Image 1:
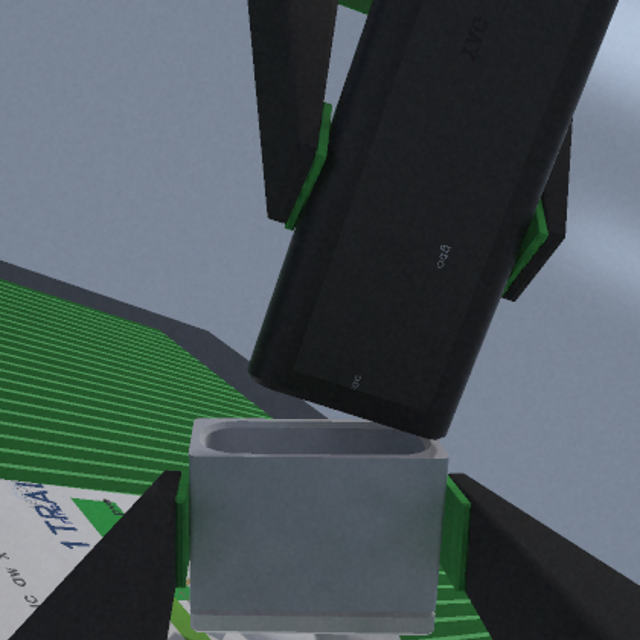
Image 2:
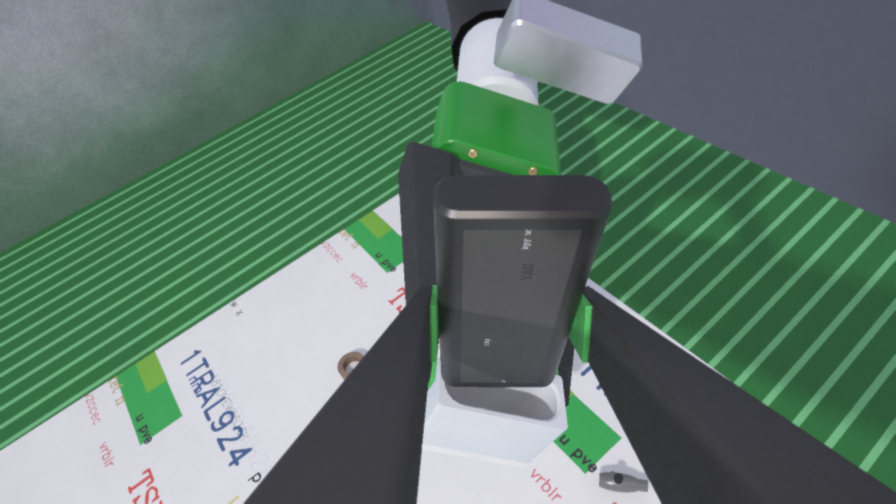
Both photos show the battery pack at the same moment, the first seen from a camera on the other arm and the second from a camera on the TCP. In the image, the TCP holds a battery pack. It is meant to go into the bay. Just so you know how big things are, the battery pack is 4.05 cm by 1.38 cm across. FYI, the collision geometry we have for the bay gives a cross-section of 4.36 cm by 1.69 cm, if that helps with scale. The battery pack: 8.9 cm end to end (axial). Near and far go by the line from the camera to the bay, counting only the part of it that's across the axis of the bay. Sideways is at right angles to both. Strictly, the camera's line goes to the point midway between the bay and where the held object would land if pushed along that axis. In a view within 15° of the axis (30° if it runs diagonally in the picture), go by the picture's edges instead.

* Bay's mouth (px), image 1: (313, 436)
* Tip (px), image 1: (344, 407)
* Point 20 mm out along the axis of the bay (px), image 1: (317, 339)
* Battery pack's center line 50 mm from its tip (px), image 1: (437, 153)
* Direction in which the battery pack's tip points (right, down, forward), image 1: [-0.31, 0.93, 0.19]
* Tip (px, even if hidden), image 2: (497, 370)
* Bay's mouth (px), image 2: (504, 389)
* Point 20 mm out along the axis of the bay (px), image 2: (526, 362)
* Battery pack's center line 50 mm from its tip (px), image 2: (508, 291)
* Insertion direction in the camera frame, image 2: [-0.30, 0.65, 0.70]
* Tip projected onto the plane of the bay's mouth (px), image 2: (490, 380)
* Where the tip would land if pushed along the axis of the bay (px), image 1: (342, 441)
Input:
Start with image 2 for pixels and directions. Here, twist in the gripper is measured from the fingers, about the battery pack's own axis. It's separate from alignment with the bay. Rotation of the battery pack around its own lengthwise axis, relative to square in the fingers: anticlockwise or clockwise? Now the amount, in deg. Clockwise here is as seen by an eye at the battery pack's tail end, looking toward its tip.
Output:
0 degrees
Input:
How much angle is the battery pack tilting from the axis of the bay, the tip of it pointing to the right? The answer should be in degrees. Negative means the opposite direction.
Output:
12
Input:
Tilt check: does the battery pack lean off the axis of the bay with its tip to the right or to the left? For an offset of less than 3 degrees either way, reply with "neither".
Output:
Right
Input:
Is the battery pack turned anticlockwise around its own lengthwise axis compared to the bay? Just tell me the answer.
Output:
Yes
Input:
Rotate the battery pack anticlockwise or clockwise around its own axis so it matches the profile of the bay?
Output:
Clockwise
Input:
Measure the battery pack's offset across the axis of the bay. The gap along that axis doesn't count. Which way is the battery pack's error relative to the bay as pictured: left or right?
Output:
Left
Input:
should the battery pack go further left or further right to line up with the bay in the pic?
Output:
further right
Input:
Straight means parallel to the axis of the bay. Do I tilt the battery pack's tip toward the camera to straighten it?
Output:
Yes.
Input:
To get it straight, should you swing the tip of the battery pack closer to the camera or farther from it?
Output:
closer
